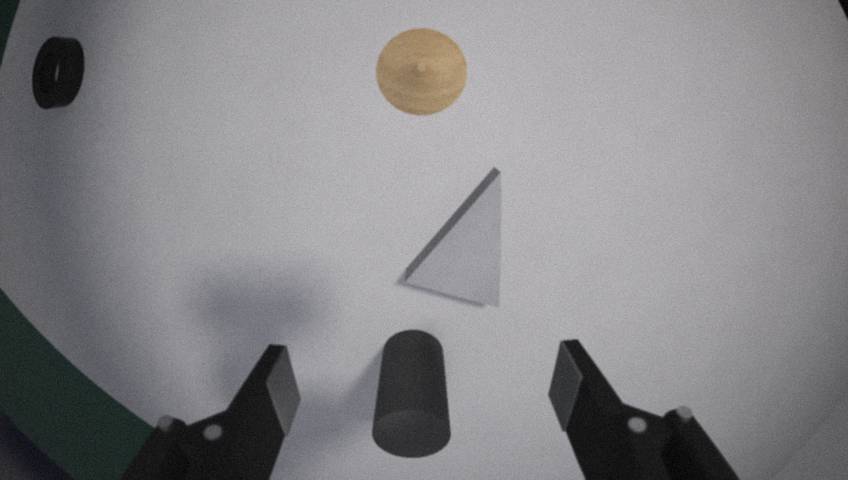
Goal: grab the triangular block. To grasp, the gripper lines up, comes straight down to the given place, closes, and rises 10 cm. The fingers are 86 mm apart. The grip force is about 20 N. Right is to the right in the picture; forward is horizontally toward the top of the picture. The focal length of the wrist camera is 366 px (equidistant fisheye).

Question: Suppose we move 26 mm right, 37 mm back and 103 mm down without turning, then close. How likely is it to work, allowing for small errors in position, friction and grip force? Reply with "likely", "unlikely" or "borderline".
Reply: borderline
